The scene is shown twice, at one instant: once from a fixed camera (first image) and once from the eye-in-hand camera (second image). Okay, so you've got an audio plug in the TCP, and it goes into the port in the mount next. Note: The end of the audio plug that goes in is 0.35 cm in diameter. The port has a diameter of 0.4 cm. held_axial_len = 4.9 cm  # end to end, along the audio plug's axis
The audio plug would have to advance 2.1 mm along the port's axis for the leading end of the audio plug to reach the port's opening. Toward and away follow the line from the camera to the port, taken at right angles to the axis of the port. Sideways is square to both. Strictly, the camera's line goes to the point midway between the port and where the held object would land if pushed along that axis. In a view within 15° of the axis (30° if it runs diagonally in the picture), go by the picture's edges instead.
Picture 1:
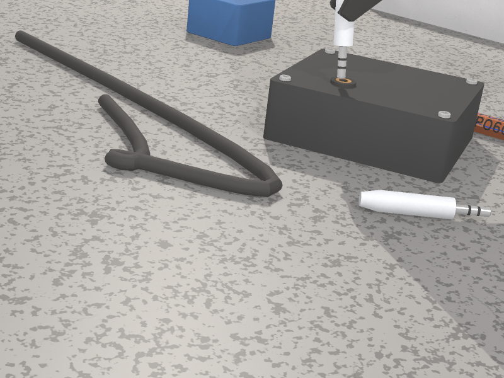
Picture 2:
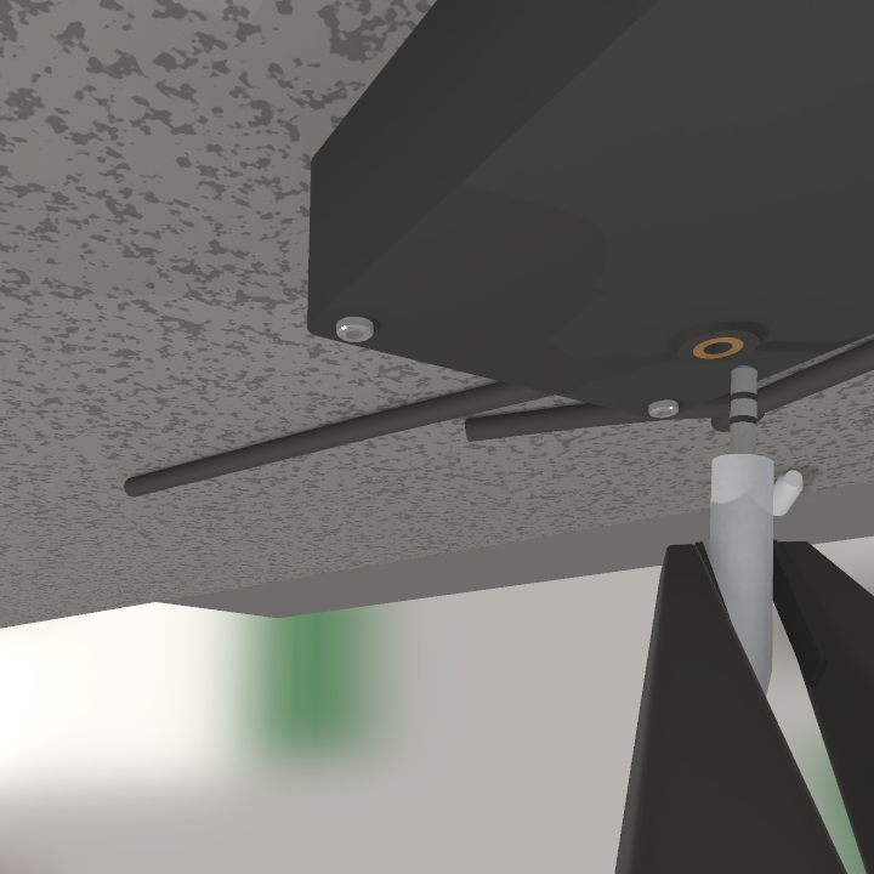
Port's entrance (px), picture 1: (343, 80)
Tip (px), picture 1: (341, 78)
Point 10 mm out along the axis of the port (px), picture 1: (347, 57)
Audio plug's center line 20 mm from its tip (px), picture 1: (344, 30)
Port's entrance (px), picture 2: (717, 348)
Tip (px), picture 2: (744, 368)
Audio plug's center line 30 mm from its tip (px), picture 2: (740, 577)
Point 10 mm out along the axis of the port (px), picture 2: (728, 413)
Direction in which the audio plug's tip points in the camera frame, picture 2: [0.12, -0.95, 0.28]
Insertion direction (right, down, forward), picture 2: [-0.03, -0.94, 0.34]
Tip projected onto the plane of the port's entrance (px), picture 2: (742, 354)
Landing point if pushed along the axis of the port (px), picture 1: (340, 83)
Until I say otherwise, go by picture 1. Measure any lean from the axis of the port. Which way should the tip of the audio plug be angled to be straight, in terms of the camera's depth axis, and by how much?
Away from the camera, 7°
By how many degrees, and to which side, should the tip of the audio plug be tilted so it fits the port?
5° to the left
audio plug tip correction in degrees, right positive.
-5
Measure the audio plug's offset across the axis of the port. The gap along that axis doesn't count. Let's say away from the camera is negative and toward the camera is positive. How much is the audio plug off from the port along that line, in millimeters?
+4.9 mm
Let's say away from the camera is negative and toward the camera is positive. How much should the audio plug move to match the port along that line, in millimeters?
-4.9 mm
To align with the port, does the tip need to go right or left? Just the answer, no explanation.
Right
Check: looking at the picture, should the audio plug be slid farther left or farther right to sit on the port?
Farther right
